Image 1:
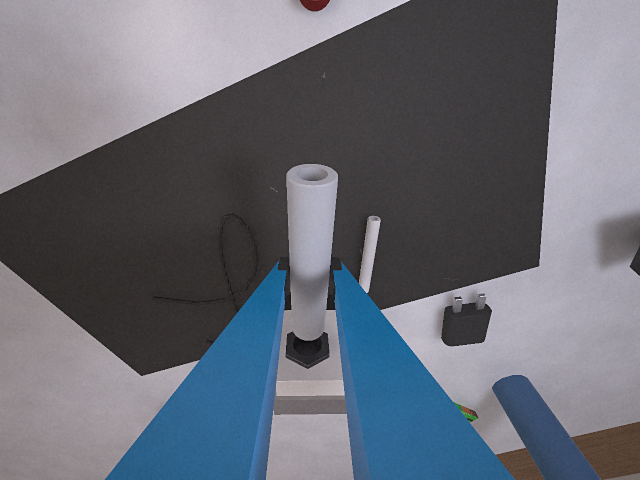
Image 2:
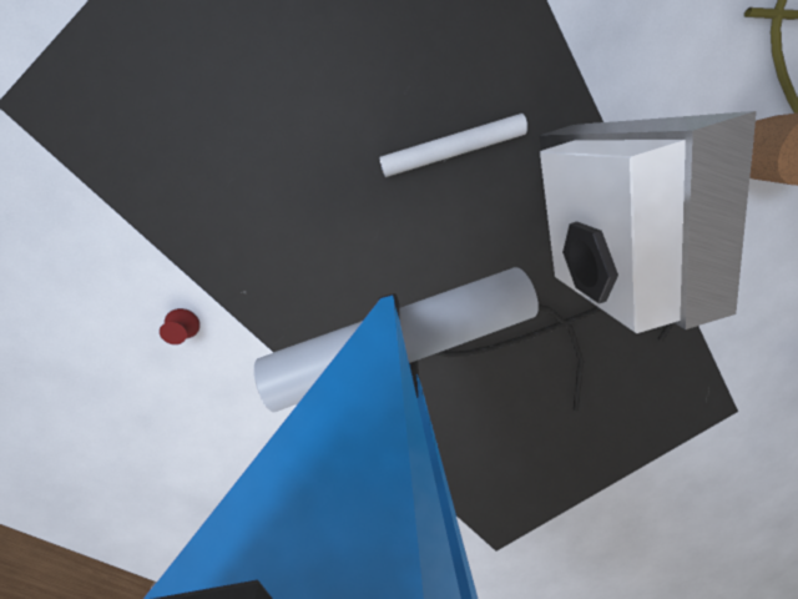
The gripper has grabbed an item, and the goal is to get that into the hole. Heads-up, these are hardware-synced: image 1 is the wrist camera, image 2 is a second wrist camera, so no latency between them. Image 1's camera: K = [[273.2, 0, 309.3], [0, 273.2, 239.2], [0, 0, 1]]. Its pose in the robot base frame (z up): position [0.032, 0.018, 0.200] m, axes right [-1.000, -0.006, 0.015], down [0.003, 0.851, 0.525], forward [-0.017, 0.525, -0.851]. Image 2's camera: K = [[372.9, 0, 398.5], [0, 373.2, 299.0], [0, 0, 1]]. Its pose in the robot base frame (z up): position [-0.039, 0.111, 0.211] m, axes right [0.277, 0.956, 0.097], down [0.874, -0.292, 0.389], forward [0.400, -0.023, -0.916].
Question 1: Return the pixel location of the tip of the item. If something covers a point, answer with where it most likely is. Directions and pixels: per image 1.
(308, 325)
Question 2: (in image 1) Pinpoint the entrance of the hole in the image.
(307, 343)
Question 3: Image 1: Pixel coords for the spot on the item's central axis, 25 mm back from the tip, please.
(309, 300)
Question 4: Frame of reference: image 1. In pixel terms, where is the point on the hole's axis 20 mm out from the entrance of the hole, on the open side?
(307, 324)
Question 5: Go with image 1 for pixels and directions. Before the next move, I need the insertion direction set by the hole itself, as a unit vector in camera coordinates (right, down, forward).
[-0.01, 0.85, 0.52]
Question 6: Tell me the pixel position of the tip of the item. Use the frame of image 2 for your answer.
(523, 292)
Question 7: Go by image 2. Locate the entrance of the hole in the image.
(583, 263)
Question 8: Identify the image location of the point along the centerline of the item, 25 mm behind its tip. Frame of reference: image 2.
(463, 313)
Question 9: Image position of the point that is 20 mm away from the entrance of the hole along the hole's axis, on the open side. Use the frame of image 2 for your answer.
(536, 277)
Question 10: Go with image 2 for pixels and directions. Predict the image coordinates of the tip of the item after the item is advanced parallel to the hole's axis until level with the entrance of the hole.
(596, 270)
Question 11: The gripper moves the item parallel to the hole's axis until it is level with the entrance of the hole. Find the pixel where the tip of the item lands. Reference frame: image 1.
(308, 355)
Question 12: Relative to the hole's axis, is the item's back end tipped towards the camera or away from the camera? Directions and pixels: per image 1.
Towards
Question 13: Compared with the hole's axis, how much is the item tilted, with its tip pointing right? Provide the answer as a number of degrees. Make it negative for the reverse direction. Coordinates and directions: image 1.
-1
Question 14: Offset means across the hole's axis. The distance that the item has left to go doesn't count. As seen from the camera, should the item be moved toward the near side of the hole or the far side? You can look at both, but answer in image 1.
far
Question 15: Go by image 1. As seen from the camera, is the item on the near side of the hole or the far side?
near
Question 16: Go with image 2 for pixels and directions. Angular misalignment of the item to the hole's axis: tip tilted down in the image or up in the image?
Up
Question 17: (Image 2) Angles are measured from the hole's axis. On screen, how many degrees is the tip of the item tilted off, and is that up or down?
3°, up
